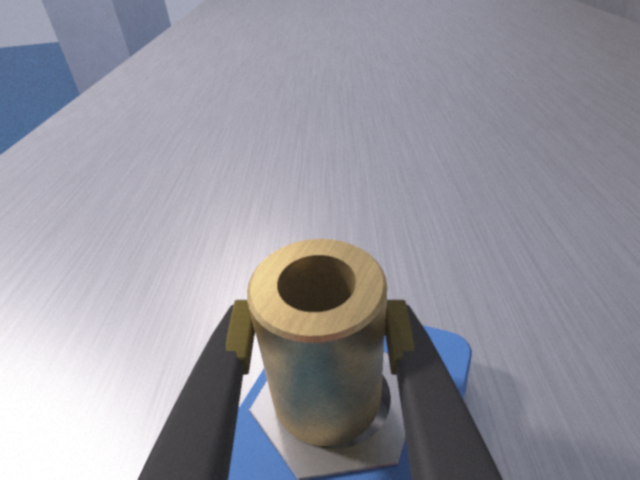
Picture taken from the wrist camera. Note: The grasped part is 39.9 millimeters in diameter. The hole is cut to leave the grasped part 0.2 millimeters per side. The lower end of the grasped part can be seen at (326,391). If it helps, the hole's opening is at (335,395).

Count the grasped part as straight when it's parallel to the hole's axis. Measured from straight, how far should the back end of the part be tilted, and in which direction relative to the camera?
4°, away from the camera
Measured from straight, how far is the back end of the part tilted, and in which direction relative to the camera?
4°, toward the camera
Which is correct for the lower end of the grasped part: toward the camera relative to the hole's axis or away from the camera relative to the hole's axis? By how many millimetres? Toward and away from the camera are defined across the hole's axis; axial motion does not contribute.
away, 1.0 mm
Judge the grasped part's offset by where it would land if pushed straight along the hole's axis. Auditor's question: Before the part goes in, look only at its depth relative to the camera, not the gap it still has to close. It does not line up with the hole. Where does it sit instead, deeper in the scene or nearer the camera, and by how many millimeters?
Deeper in the scene, 1.0 mm
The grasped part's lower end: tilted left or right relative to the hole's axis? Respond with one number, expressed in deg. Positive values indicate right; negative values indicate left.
-1
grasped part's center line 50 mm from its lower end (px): (318,301)
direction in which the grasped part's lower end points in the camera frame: [0.06, 0.76, 0.65]
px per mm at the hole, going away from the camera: 2.4
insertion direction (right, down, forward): [0.09, 0.80, 0.59]
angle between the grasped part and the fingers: 87°
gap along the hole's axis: 1.8 mm
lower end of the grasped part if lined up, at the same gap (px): (335,393)
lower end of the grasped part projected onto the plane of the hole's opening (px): (327,394)
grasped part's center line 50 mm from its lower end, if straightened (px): (313,292)
